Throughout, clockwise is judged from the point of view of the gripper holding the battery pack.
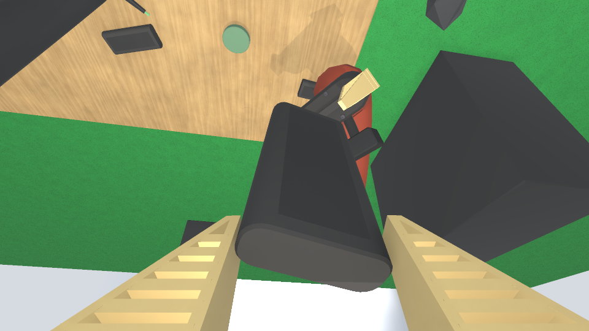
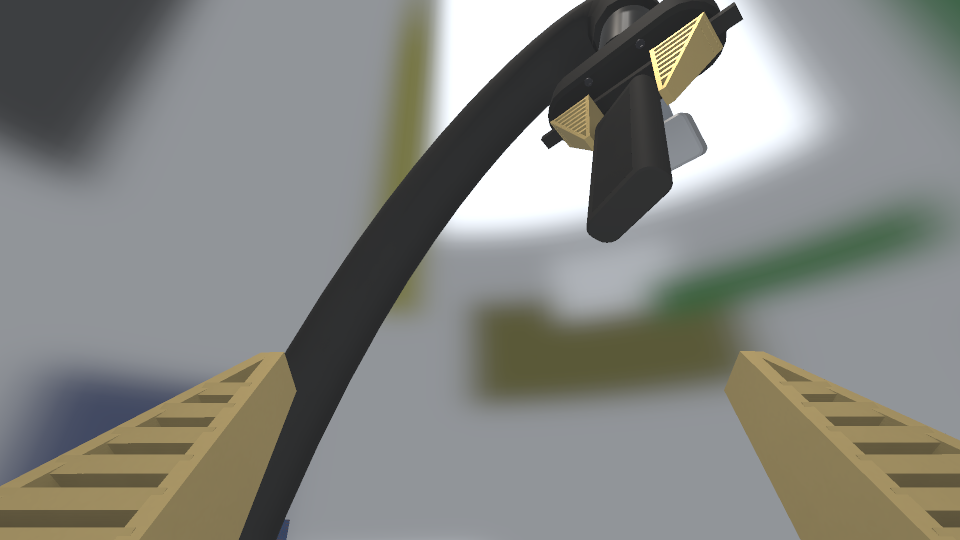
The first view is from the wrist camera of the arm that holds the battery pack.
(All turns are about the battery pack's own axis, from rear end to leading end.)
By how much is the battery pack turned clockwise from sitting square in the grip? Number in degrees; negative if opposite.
20
